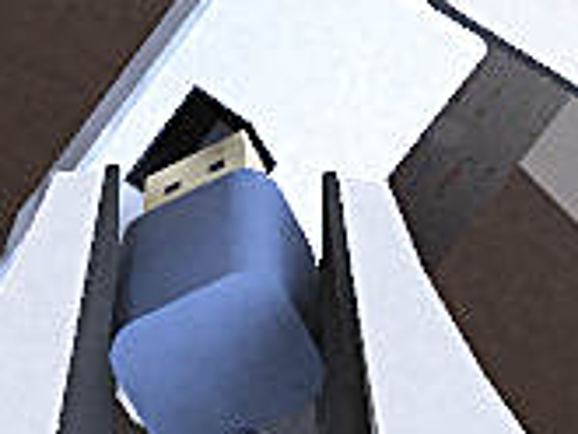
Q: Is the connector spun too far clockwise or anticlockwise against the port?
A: clockwise

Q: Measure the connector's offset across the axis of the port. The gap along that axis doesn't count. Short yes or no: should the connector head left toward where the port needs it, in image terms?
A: Yes

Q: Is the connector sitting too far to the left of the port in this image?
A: No

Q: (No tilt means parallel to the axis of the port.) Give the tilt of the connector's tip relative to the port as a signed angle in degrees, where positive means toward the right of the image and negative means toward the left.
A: -2°
